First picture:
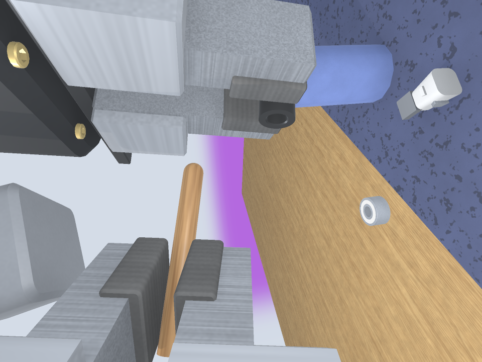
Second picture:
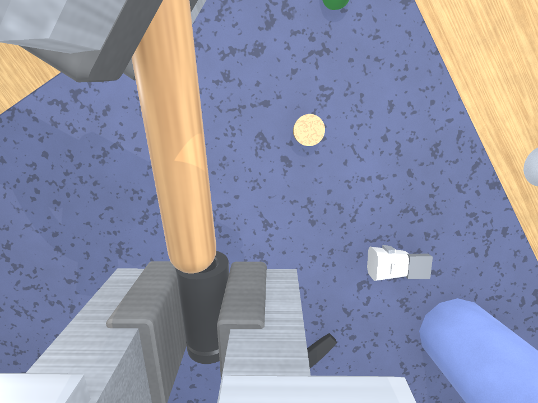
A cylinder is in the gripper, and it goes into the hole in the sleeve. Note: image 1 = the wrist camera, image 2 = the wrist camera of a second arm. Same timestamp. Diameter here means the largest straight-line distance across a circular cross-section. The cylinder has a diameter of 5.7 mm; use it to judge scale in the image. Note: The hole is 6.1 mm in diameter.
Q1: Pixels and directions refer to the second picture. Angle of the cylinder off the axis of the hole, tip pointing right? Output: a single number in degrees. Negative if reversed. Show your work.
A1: Tip at (195, 268)
20 mm back along its center line: (170, 100)
If it were straight, that would be at (176, 99)
The difference has a component of 5.5 px left
At about 10.53 px/mm, that's 5.5 / 10.53 = 0.5 mm
Its back end leans asin(0.5 / 20) = 1° that way, so its tip points right
=> 1
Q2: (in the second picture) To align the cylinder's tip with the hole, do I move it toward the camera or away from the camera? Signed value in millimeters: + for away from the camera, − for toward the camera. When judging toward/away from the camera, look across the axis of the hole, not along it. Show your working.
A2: The second picture: tip at (195, 268), hole at (202, 263)
The first picture: tip at (194, 163), hole at (276, 119)
Let g be the gap along the axis, d the offset away from the second picture's camera, and s the offset to the right in the second picture
s ≈ -1.1 mm
In the second picture it looks -0.5 mm out along the axis: 0.84 g + 0.55 d + 0.01 s = -0.5
In the first picture it looks -23.4 mm across the axis (right is positive): 1.0 d - 0.01 s = -23.4
Solving: g = 14.7 mm, d = -23.4 mm
=> 23.4
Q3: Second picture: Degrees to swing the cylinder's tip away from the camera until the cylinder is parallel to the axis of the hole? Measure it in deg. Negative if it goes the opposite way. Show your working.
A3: If it were straight, the cylinder would be seen about 56° from end-on
It's seen about 55° from end-on
Its back end leans 56 - 55 = 1° toward the camera, so its tip points away from the camera
=> -1
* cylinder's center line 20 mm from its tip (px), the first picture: (185, 233)
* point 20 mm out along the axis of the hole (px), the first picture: (276, 183)
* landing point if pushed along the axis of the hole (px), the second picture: (205, 354)
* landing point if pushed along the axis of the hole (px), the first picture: (199, 118)
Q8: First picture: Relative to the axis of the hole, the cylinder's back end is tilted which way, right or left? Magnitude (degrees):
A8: left, 1 degree
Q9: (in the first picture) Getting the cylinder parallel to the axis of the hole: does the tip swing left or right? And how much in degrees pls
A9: left, 1 degree
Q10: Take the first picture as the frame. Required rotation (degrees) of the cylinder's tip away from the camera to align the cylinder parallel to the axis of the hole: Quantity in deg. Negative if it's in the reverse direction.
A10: -1
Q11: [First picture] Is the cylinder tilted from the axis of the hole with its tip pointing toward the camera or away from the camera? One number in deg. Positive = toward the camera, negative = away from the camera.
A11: -1
